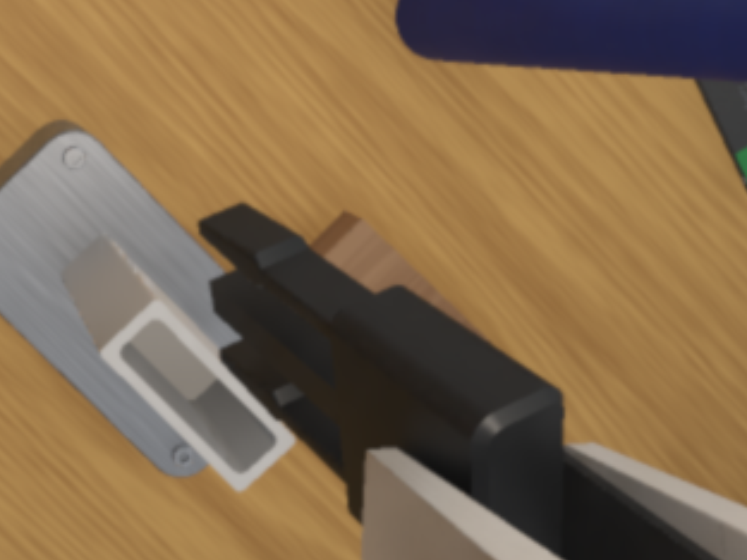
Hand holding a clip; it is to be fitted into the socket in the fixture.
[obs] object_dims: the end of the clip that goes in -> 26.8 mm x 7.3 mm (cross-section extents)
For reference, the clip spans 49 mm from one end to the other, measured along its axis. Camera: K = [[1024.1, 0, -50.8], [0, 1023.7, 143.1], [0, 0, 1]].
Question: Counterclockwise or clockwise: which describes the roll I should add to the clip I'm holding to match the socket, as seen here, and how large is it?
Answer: Counterclockwise, 27°.
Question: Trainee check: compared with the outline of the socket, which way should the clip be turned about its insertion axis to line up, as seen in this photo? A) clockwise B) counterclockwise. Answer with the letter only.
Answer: B
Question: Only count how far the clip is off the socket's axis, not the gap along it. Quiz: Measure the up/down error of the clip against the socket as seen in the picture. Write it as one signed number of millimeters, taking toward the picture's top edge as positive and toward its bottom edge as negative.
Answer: +19.9 mm
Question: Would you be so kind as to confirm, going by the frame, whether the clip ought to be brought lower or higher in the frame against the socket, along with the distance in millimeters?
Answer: Lower, 19.9 mm
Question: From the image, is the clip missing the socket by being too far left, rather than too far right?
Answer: No
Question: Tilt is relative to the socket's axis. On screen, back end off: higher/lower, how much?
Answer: Lower, 12°
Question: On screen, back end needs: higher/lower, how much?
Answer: Higher, 12°
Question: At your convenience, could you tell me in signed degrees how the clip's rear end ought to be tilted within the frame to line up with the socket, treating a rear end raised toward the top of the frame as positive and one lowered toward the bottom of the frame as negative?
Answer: +12°
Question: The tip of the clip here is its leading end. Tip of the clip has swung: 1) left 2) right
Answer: 1
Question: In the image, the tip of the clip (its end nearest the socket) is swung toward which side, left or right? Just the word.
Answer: left
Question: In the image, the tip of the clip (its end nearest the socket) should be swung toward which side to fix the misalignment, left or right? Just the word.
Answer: right
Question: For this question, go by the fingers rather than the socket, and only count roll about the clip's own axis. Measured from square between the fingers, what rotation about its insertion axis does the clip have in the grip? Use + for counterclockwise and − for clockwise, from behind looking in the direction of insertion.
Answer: 14°
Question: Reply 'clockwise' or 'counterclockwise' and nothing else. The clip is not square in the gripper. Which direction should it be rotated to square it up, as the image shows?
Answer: clockwise
